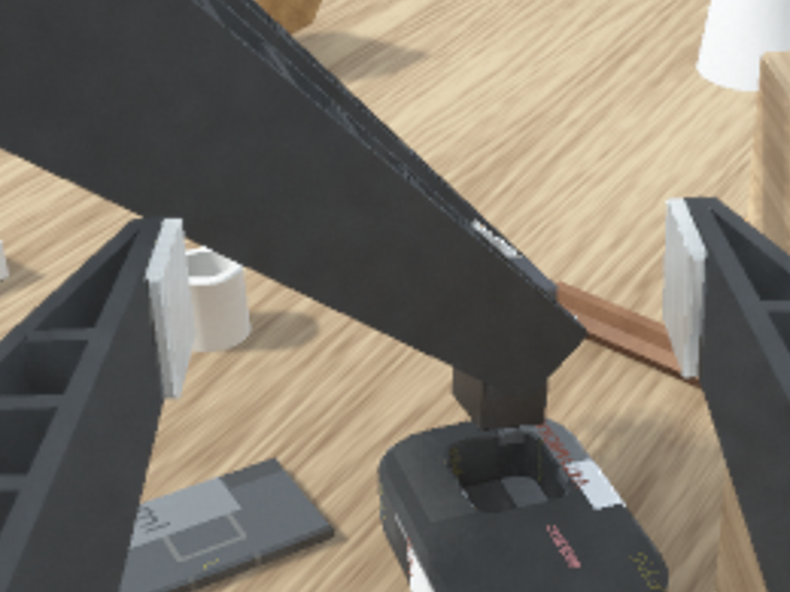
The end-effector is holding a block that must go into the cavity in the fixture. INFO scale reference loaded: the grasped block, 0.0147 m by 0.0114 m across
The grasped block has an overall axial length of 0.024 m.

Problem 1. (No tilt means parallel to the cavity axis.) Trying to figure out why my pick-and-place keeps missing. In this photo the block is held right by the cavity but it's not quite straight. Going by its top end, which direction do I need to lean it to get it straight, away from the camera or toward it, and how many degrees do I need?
Toward the camera, 9°
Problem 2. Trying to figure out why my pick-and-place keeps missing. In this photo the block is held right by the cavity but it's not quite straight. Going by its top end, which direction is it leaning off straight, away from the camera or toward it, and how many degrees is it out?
Away from the camera, 9°
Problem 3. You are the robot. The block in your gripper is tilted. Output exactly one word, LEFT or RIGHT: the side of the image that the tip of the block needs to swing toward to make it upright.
RIGHT
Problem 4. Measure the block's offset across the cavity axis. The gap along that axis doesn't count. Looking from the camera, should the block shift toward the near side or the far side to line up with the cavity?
Near side
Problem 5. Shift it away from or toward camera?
Toward
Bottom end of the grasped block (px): [497, 408]
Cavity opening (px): [505, 469]
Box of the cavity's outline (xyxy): [439, 426, 575, 515]
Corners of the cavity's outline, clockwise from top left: [439, 447], [530, 426], [575, 492], [479, 515]
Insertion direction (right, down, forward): [0.02, 0.86, 0.52]
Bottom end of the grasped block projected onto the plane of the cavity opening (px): [497, 454]
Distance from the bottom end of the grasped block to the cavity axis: 0.0042 m
